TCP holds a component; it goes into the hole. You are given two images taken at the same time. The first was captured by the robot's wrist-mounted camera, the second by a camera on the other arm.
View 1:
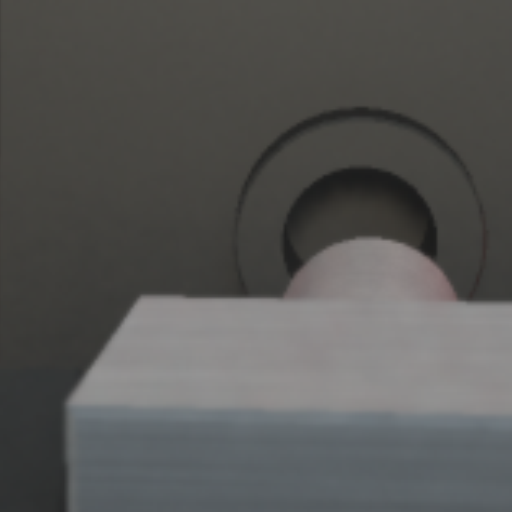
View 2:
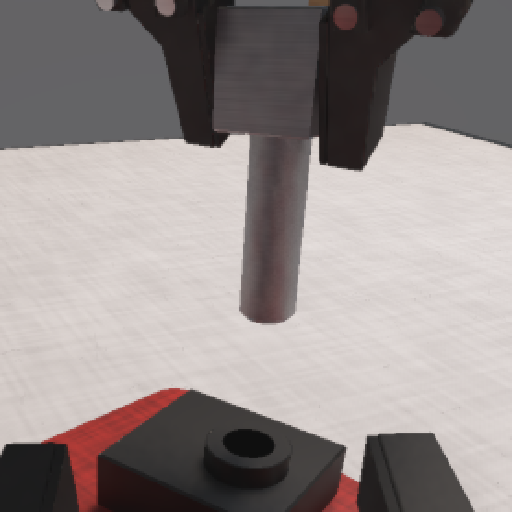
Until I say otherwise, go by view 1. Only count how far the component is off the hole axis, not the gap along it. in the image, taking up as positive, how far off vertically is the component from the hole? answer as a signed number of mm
+1.4 mm

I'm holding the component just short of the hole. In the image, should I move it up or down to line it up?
down

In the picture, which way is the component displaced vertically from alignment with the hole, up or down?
Up

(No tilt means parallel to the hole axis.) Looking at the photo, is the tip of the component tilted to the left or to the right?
To the right.

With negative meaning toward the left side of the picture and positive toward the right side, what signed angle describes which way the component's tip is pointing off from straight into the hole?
+3°

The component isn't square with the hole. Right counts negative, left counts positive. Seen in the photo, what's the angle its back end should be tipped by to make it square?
-3°
